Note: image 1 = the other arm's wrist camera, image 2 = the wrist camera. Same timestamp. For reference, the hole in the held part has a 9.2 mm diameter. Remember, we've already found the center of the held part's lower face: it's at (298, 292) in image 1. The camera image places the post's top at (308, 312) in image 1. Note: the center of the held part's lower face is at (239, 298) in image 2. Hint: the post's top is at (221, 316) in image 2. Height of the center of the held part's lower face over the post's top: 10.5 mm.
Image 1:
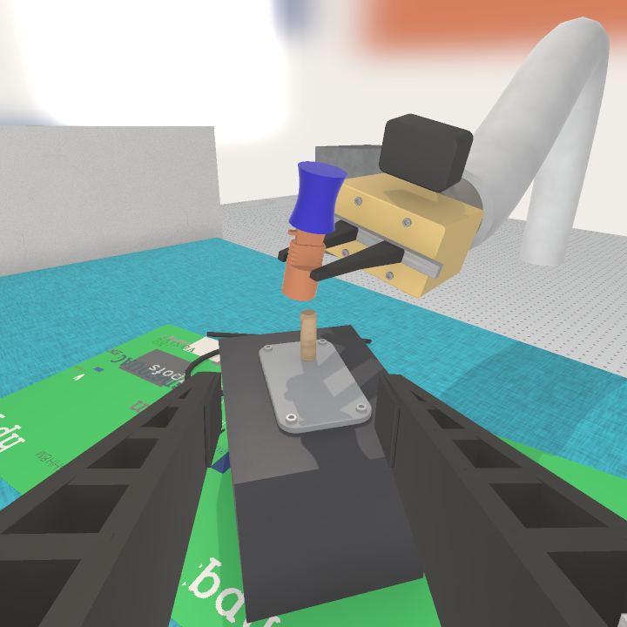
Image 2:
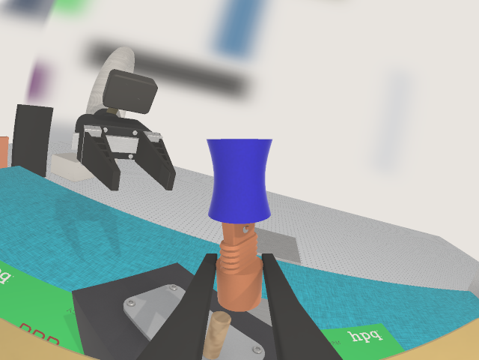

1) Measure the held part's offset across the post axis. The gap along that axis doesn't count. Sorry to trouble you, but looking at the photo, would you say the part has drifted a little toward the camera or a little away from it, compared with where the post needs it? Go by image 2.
away
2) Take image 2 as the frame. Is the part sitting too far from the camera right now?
Yes
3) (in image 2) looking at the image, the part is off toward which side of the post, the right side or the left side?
the right side
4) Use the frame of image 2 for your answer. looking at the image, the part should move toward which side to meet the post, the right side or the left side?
the left side
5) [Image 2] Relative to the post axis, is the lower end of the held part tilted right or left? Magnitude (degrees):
14° right
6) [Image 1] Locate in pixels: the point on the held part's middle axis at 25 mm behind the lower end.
(307, 247)
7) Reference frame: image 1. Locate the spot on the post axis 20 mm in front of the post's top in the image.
(308, 275)
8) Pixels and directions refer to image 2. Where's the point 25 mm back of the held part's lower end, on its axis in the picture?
(239, 244)
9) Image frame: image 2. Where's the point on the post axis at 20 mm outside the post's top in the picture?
(232, 280)
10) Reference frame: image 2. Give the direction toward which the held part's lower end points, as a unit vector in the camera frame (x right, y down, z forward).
[0.00, 0.99, 0.17]
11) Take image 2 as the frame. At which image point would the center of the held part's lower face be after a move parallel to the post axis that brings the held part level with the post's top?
(233, 316)
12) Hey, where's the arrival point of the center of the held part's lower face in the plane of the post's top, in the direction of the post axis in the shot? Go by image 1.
(298, 310)
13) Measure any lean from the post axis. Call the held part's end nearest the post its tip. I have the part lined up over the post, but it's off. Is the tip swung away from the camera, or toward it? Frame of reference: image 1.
Away from the camera.
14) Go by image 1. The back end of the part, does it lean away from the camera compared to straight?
No
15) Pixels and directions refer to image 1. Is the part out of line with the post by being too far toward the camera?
No
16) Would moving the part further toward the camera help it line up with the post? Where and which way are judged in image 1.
Yes
